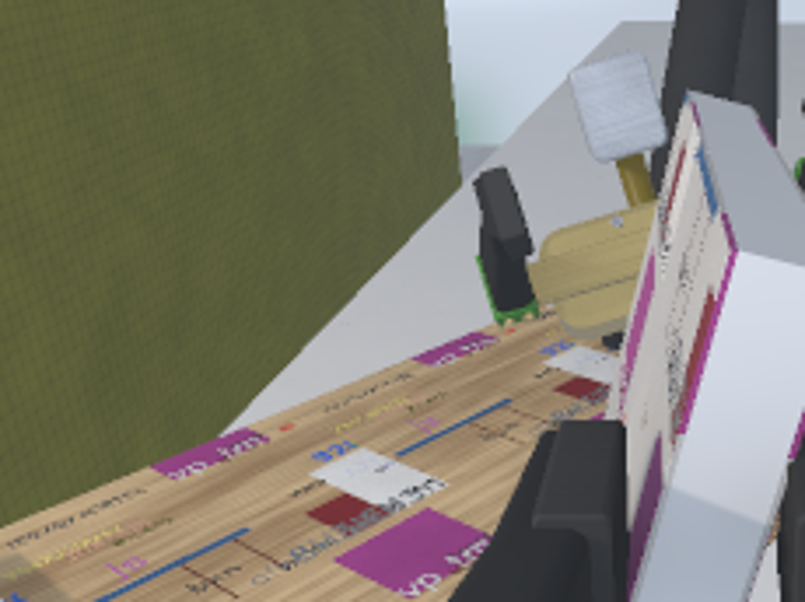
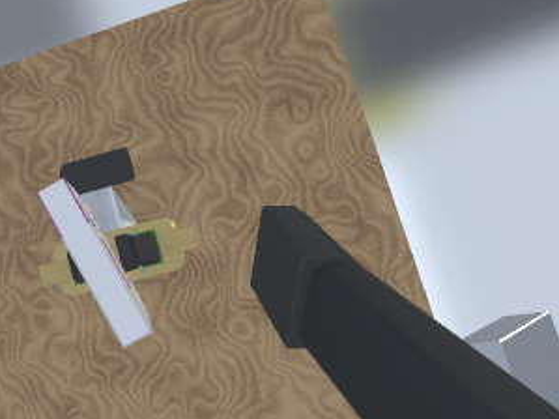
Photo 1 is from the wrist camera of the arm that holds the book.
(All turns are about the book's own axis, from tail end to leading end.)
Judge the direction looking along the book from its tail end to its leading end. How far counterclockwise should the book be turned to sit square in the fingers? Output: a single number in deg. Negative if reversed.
15
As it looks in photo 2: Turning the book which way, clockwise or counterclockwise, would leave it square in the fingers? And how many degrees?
15° clockwise
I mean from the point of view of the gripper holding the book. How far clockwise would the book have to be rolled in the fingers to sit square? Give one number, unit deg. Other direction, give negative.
-15
